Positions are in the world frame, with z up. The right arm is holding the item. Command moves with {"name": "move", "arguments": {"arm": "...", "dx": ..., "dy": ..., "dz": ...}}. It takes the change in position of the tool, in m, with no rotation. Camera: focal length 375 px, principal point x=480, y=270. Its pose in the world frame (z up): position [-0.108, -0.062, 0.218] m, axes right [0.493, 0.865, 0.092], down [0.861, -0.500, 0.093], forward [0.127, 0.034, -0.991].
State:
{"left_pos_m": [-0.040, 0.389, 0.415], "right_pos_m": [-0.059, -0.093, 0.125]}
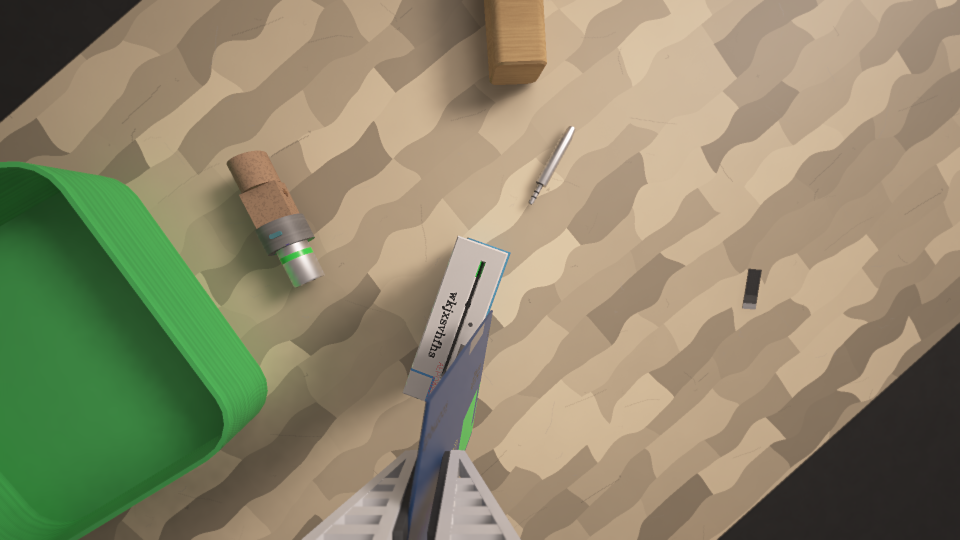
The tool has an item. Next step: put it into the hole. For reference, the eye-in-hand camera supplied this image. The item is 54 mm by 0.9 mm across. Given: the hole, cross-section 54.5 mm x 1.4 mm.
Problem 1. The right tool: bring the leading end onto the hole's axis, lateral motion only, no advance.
{"name": "move", "arguments": {"arm": "right", "dx": -0.022, "dy": 0.003, "dz": -0.003}}

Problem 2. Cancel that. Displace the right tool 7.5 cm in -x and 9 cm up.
{"name": "move", "arguments": {"arm": "right", "dx": -0.075, "dy": 0.000, "dz": 0.090}}
